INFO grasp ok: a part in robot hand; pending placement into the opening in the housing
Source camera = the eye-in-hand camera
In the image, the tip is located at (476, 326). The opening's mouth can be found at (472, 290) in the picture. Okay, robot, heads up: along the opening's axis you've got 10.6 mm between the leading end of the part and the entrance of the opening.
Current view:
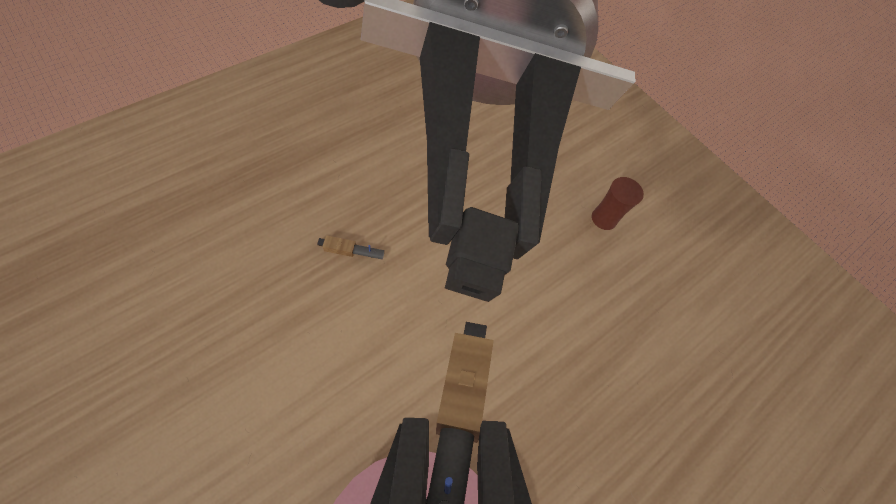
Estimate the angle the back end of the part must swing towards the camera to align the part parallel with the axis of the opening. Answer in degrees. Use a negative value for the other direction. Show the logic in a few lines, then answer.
If it were straight, the part would be seen about 76° from end-on
It's seen about 60° from end-on
Its back end leans 76 - 60 = 16° towards the camera, so its tip points away from the camera
Answer: -16
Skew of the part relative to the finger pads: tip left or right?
Right
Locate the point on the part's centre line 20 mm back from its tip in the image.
(464, 391)
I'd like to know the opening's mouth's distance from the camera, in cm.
13.9 cm
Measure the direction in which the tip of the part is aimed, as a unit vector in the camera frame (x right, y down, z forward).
[0.19, -0.75, 0.63]
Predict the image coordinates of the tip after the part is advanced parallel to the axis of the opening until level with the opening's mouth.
(483, 292)
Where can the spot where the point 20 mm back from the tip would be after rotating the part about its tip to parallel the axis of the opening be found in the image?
(461, 395)
